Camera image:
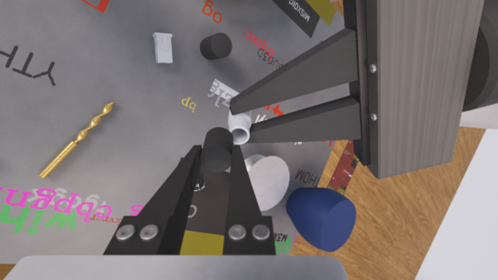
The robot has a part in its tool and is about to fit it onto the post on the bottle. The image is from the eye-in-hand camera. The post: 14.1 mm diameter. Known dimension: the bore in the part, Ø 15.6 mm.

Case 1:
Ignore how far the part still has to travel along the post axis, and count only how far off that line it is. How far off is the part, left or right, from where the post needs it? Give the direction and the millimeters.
12.6 mm left
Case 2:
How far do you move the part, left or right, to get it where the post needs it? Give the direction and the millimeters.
12.6 mm right
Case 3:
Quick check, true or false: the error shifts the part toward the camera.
False
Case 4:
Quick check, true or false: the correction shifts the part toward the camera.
True
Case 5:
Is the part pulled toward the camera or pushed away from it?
pushed
